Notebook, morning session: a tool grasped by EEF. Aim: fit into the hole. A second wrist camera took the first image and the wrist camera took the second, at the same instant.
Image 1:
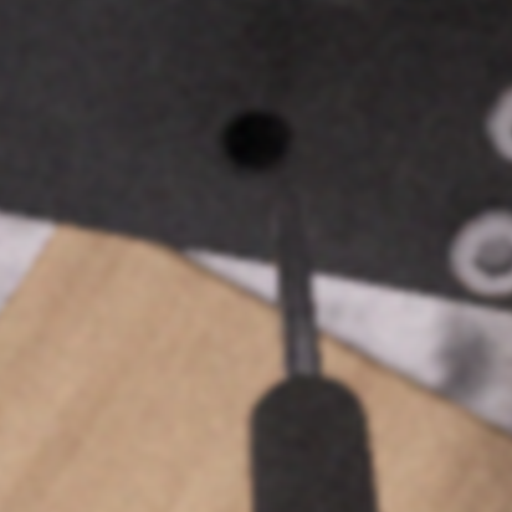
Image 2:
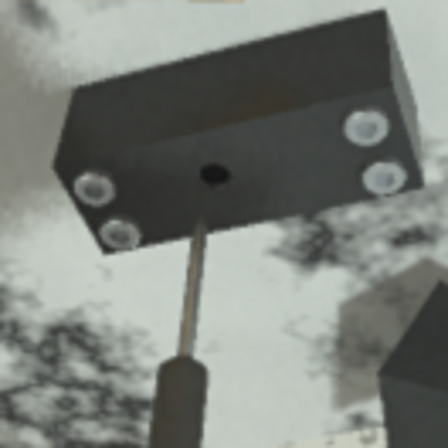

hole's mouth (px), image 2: (214, 176)
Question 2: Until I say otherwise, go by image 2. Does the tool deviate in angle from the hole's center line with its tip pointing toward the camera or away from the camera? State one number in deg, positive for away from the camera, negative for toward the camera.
-0.5
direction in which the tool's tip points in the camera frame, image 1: [-0.09, -0.27, 0.96]
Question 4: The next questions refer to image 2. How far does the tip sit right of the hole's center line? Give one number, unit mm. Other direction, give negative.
-1.2
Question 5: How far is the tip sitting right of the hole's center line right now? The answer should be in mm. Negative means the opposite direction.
-1.2
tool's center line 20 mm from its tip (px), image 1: (300, 340)
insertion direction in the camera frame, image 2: [0.09, -0.63, 0.77]
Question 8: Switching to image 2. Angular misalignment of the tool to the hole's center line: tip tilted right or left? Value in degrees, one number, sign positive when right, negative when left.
0.0
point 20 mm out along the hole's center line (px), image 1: (263, 286)
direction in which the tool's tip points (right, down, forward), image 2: [0.09, -0.63, 0.77]
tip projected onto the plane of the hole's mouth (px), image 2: (205, 182)
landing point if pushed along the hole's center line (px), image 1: (282, 138)
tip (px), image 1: (286, 188)
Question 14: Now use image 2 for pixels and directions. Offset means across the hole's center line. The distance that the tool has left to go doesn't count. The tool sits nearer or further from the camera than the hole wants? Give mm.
Further, 1.5 mm.
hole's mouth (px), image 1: (256, 144)
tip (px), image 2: (201, 216)
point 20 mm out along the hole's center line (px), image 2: (204, 270)
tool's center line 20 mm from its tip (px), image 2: (189, 317)
